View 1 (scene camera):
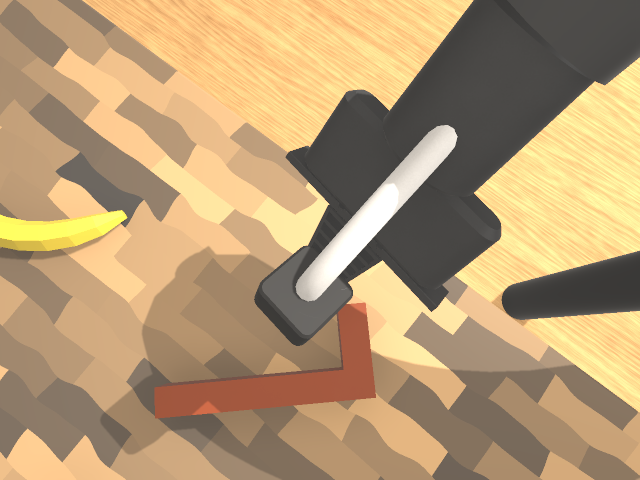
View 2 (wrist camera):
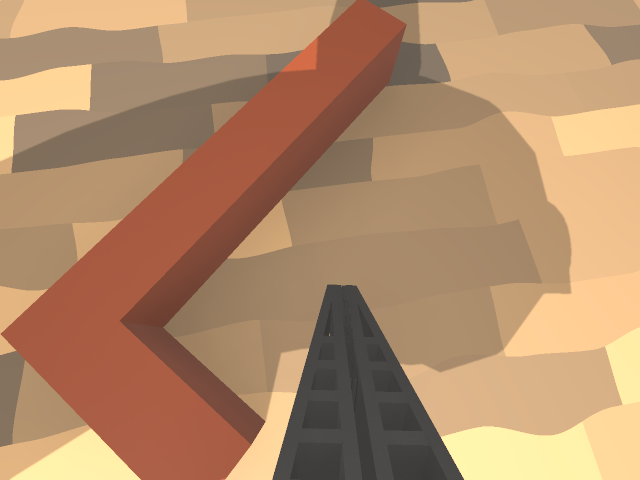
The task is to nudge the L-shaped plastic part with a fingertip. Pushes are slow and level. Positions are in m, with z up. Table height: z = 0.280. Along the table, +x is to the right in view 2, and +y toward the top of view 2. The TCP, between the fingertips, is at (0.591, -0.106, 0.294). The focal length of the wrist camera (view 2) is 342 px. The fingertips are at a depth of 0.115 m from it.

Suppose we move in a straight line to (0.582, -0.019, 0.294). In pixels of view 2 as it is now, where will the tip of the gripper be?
(316, 87)

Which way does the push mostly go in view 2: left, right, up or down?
up

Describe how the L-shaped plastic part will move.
It slides, and turns counterclockwise by about 10° (seen from above).
